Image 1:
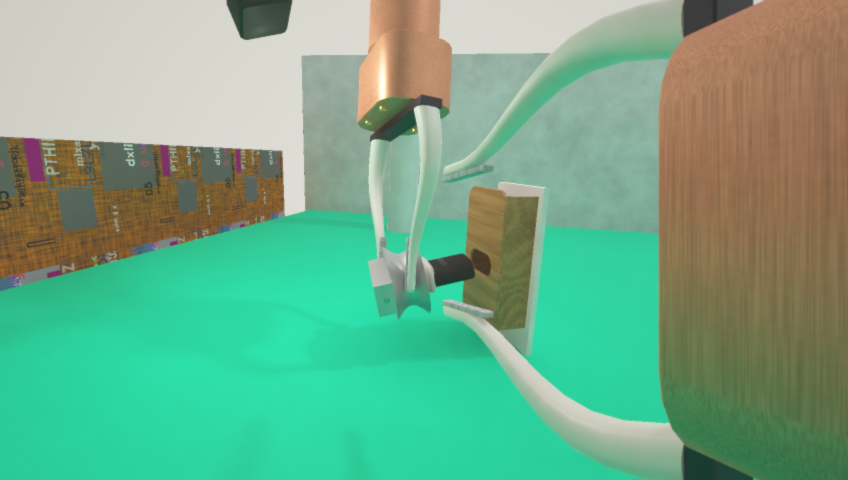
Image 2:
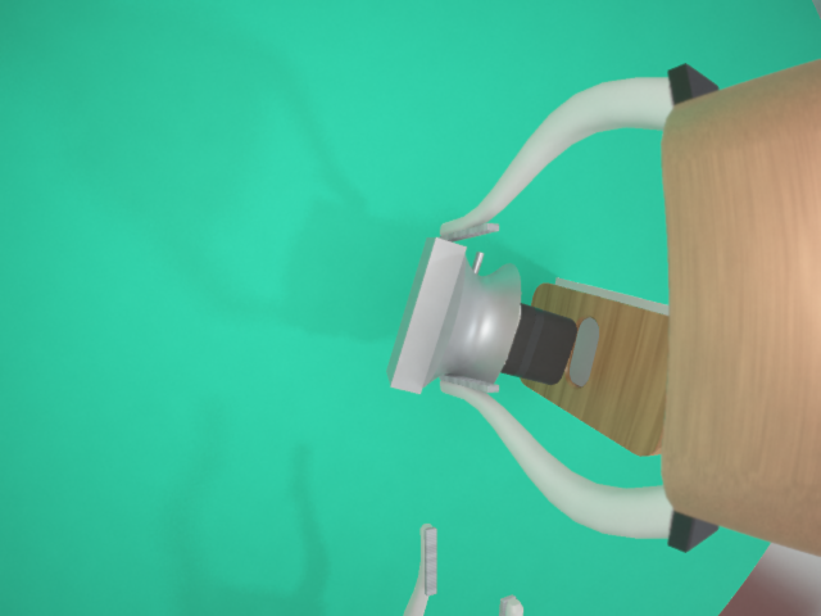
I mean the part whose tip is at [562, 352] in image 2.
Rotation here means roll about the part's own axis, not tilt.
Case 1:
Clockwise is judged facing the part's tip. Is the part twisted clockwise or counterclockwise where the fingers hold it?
Counterclockwise
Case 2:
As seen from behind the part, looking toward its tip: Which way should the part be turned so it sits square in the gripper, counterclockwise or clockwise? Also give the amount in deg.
9° counterclockwise
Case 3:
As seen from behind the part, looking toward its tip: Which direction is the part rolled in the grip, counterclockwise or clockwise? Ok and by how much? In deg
9° clockwise
